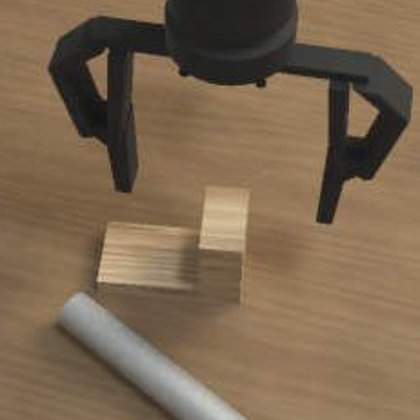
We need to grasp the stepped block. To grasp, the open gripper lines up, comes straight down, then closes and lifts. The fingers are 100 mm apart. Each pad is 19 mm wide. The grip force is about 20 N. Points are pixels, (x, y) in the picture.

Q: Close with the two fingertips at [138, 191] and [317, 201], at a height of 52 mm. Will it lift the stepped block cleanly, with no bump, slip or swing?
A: Yes.
